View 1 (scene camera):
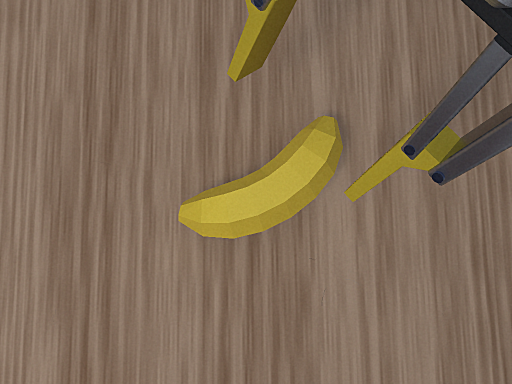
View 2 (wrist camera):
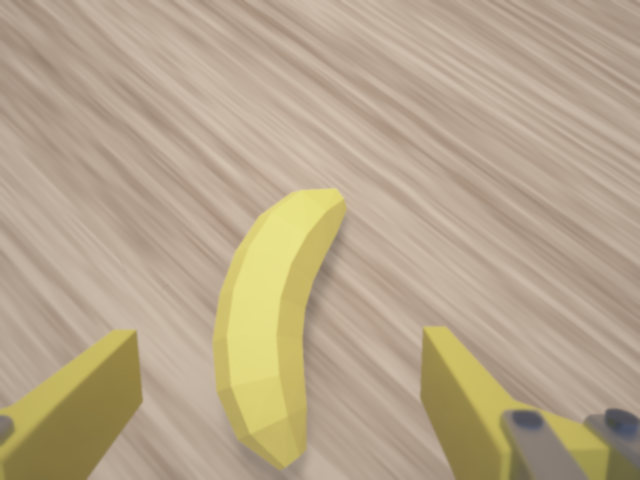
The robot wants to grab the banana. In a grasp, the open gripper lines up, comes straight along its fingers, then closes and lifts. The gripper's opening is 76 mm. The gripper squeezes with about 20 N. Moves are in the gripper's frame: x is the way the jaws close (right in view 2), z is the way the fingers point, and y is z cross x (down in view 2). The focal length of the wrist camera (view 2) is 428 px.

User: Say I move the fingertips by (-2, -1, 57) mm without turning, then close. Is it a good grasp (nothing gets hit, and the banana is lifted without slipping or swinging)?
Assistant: Yes.

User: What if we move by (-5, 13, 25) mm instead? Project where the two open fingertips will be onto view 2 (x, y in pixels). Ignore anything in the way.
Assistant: (156, 368) and (385, 366)
